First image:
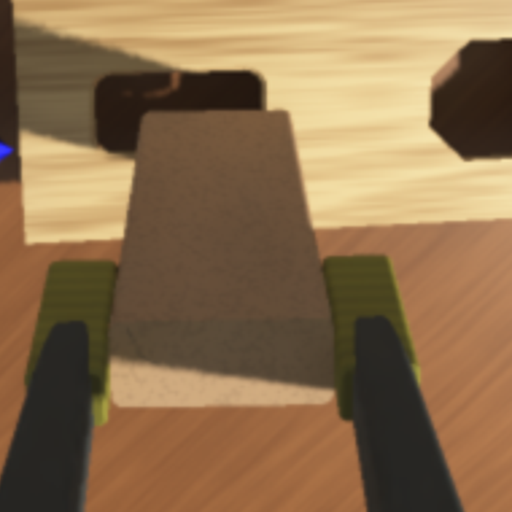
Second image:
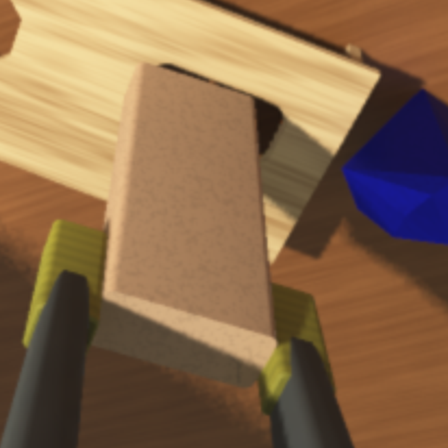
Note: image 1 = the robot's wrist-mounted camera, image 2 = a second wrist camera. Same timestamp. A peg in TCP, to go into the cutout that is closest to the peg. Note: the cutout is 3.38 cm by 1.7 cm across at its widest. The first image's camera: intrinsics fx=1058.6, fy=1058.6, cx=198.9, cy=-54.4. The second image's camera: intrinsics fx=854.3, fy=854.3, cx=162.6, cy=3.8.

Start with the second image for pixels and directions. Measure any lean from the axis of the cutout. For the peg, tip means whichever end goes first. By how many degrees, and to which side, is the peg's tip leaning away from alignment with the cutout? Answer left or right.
5.3 degrees, left

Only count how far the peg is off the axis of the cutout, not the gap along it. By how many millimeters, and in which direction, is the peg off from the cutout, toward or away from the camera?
5.7 mm toward the camera

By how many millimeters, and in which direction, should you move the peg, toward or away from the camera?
5.7 mm away from the camera

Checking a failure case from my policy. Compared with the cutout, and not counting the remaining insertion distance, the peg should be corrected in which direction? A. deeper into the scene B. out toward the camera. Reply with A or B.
A

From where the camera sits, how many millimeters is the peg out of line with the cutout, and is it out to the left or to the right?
6.0 mm, to the left

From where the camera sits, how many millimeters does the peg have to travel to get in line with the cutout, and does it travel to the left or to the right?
6.0 mm, to the right

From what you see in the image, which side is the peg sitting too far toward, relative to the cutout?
The left
